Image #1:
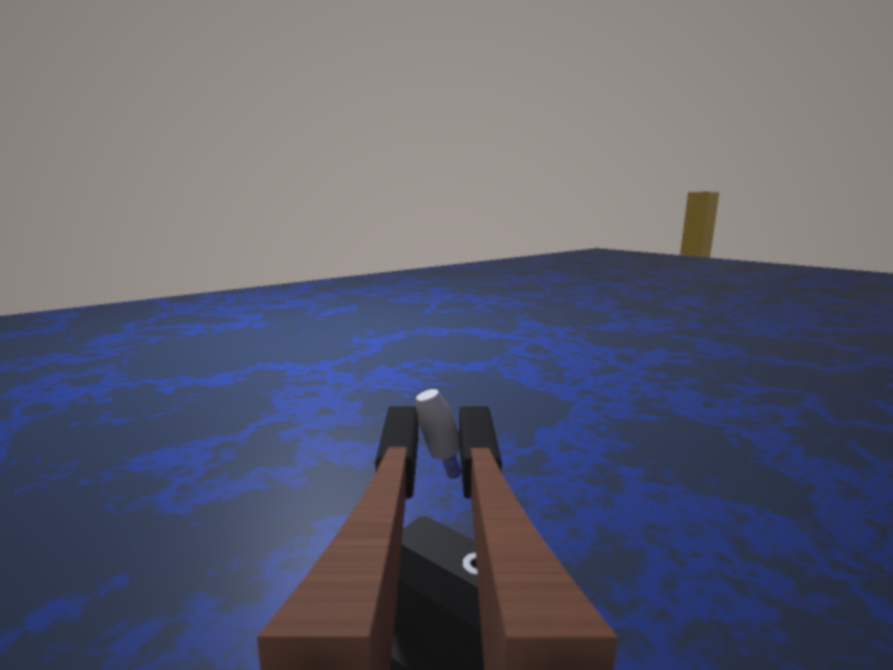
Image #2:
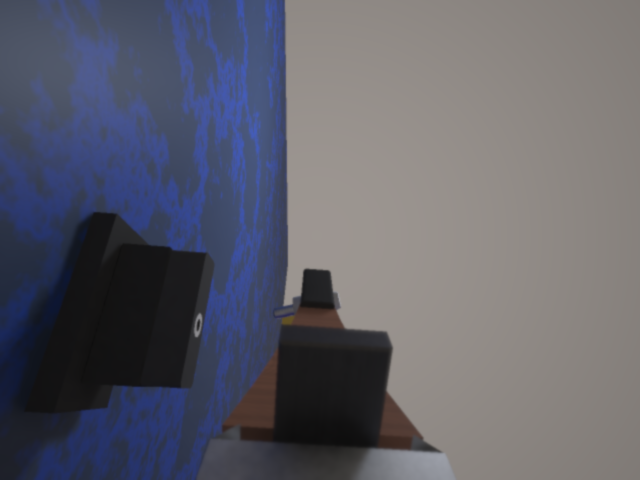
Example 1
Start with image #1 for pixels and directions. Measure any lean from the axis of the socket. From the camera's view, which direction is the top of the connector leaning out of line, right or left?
Left
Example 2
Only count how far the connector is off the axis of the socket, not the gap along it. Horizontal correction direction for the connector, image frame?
right
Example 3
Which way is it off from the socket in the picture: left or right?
Left
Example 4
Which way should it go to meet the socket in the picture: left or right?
Right
